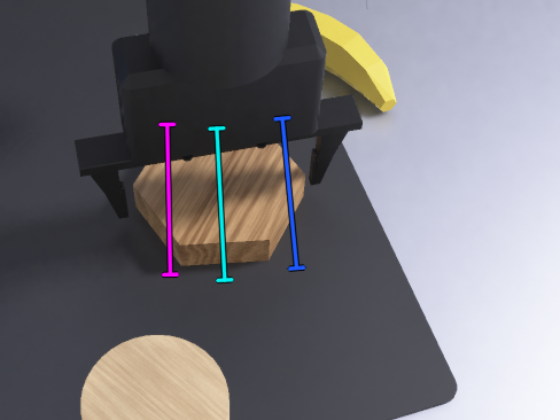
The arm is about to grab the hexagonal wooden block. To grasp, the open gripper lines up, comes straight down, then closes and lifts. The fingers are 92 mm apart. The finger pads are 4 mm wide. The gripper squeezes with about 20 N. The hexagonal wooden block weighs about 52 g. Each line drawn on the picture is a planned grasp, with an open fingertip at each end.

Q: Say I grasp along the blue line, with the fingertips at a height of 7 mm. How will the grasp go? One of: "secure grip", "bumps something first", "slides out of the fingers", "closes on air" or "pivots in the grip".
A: slides out of the fingers
